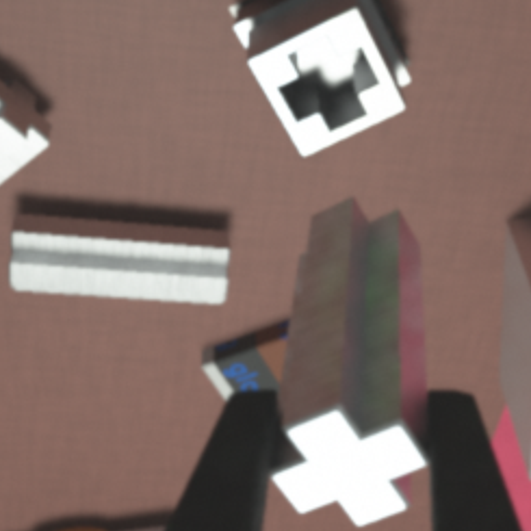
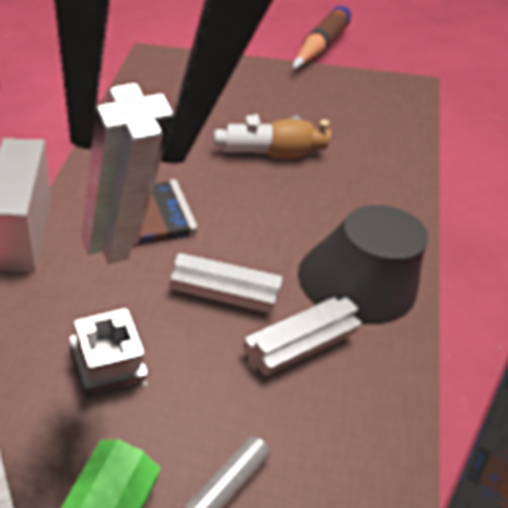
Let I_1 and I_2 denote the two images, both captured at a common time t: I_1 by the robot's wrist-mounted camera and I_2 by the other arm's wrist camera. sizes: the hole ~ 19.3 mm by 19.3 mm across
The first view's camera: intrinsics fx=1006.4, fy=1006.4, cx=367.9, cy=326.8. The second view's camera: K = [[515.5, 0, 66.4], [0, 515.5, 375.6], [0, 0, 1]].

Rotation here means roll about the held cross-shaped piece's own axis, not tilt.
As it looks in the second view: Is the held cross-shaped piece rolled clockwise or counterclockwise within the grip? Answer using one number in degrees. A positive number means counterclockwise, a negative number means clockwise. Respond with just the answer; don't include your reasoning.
28

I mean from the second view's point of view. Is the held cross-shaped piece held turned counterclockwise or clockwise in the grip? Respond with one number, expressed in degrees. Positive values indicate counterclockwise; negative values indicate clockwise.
28

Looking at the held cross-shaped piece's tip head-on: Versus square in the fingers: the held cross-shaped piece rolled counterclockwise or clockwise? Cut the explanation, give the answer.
clockwise
